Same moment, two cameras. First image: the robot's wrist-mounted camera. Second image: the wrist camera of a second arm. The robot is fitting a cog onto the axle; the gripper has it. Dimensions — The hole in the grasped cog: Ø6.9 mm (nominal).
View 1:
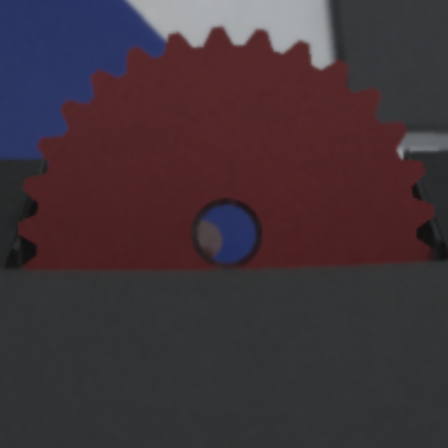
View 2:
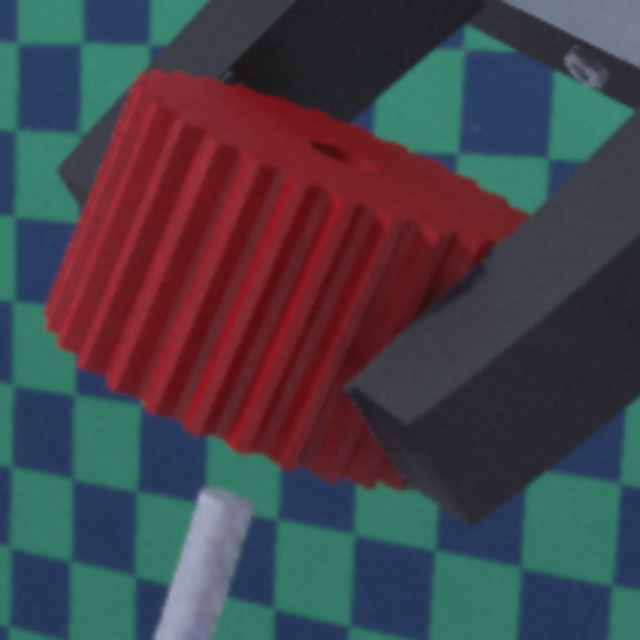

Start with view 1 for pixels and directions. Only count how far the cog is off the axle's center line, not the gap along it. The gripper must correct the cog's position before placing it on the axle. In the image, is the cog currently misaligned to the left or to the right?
To the right
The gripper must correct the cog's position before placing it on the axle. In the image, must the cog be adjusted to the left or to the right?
To the left
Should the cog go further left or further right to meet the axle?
left
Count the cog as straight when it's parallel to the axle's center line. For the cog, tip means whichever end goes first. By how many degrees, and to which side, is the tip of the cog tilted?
8° to the right
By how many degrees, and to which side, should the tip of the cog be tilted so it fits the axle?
8° to the left
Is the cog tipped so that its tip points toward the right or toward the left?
Its tip points toward the right.
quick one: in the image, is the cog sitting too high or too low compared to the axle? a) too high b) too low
a
